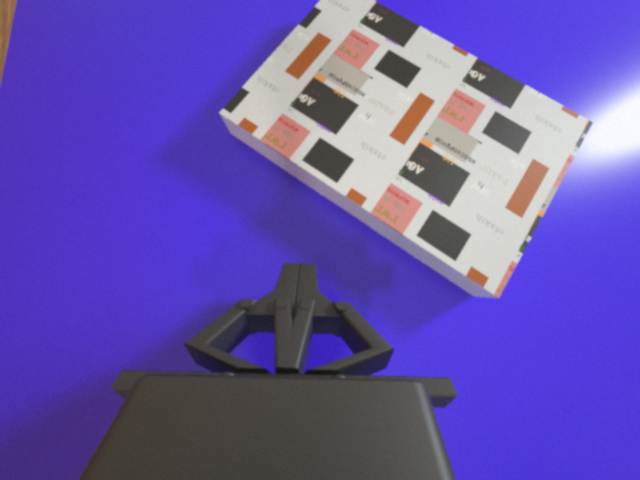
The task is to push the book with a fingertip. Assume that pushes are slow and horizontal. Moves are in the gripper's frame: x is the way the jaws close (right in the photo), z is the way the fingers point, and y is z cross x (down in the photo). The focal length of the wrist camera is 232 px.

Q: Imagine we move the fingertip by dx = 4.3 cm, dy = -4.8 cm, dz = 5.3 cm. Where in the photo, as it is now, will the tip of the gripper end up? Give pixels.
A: [376, 154]

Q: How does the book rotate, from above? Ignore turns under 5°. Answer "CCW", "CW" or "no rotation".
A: no rotation
